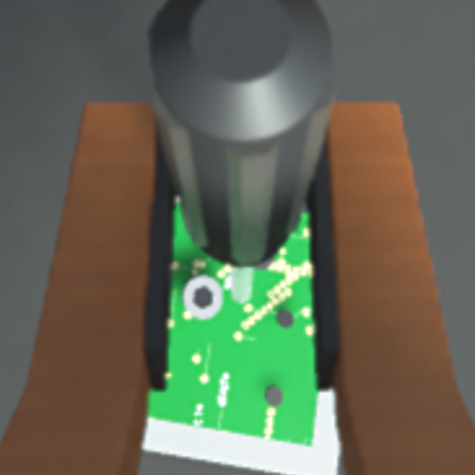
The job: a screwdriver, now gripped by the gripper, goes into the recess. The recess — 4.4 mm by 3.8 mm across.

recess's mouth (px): (203, 297)
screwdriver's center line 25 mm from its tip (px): (241, 274)
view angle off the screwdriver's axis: 7 deg
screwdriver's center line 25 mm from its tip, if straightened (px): (254, 299)
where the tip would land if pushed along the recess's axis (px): (238, 291)

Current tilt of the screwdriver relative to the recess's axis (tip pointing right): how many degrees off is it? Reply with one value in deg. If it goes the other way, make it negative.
5

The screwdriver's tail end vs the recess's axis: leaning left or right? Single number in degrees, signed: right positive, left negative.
-5

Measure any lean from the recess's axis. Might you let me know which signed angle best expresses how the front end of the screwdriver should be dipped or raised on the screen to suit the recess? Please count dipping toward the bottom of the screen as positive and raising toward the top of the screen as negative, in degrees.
-9°

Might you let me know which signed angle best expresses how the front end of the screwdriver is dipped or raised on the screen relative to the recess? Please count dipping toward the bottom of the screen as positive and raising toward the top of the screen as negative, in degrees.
+9°

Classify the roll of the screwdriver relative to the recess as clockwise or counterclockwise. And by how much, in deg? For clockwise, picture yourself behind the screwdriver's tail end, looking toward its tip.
Can't tell exactly from this view: somewhere between 0 deg and 31 deg counterclockwise. I'd look again from closer, or from another side.

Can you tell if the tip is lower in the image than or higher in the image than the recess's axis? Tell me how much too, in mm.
higher, 1 mm

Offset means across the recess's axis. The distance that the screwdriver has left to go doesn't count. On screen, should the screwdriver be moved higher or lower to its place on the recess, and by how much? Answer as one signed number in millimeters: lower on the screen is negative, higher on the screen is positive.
-1 mm

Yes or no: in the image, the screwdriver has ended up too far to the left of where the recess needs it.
No
